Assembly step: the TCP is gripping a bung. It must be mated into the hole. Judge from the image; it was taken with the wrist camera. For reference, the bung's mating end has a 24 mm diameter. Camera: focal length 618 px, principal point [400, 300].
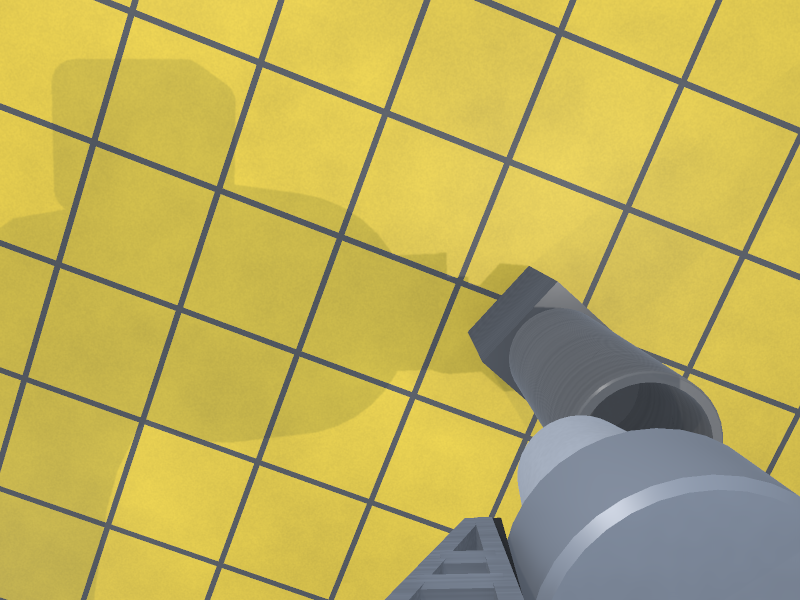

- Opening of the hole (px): [646, 446]

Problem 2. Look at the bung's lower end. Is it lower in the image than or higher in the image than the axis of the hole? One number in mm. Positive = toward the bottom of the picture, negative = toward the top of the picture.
-3

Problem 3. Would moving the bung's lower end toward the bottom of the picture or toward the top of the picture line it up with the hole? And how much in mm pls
Down, 3 mm
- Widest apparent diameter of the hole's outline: 135 px
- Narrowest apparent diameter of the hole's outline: 123 px
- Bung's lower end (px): [576, 472]
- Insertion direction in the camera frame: [0.00, -0.17, 0.99]
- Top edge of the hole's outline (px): [650, 382]
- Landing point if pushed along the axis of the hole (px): [549, 429]
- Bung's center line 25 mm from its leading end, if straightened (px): [638, 568]
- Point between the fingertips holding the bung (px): [646, 558]
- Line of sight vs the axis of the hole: 31°
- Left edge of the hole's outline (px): [579, 446]

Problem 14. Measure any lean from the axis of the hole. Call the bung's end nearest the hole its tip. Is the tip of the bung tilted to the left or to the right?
The tip is tilted to the left.

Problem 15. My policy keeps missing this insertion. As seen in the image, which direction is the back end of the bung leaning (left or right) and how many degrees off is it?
Right, 3 degrees
